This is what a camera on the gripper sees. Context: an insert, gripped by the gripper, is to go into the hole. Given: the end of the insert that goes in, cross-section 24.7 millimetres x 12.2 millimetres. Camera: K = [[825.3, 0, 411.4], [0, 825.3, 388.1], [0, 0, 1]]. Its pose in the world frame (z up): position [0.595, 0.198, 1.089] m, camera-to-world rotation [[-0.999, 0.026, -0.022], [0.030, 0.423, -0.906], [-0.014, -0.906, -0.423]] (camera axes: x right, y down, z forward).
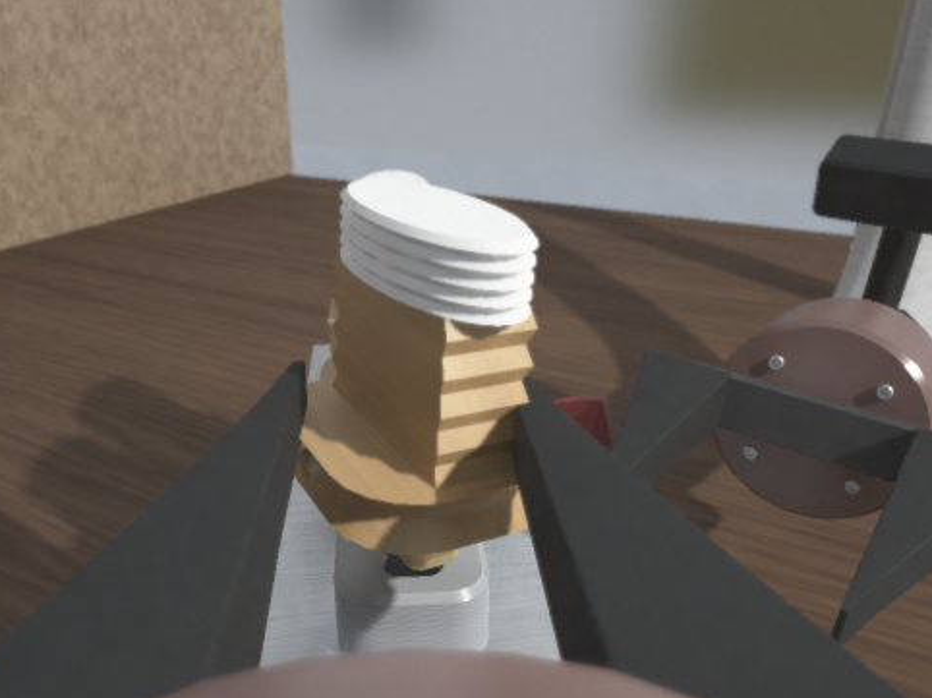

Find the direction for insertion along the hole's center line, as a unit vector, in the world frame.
[0.00, 0.00, -1.00]

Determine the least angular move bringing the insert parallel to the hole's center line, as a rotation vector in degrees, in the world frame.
[0, 4, 0]

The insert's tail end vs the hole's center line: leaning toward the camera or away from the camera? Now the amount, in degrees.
0 deg

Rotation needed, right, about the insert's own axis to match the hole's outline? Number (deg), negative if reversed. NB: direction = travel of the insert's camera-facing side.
-25

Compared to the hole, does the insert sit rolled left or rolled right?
right

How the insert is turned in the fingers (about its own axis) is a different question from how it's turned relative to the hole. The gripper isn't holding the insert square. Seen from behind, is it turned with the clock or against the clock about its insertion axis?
It's turned against the clock.

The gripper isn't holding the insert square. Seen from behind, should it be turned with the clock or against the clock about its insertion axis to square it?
It should be turned with the clock.

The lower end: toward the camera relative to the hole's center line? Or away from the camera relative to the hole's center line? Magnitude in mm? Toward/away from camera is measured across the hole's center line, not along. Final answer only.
toward, 7 mm

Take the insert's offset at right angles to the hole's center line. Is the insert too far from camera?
No

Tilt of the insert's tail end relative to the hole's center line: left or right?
right

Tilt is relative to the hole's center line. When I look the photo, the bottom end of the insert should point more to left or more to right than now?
right

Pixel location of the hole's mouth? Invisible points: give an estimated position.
(411, 541)

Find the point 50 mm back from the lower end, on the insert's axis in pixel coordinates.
(423, 321)

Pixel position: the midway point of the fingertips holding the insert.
(402, 382)

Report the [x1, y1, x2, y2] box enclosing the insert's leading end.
[364, 503, 461, 573]

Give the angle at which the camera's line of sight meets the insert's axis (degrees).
55 deg

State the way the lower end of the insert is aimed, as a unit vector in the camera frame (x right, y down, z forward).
[-0.05, 0.91, 0.42]

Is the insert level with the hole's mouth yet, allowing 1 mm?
no

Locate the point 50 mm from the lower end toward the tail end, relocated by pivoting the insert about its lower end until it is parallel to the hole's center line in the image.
(407, 321)

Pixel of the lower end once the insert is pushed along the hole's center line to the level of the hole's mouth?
(411, 559)
